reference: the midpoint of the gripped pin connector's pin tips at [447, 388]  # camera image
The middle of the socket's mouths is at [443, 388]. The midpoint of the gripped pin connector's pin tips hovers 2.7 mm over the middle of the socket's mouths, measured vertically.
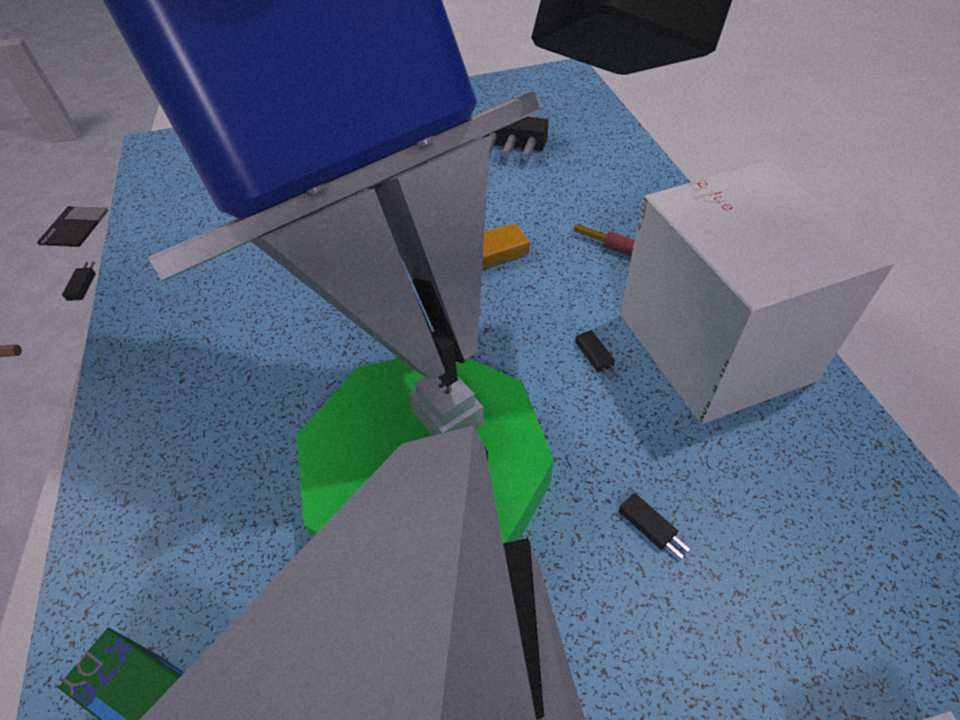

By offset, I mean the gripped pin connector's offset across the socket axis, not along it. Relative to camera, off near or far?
Near

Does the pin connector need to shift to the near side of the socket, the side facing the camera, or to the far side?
far
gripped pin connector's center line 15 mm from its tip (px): [443, 360]
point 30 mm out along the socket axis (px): [435, 330]
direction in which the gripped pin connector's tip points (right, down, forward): [0.04, 0.63, 0.78]
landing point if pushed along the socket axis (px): [447, 392]
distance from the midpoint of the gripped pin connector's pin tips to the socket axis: 2.4 mm
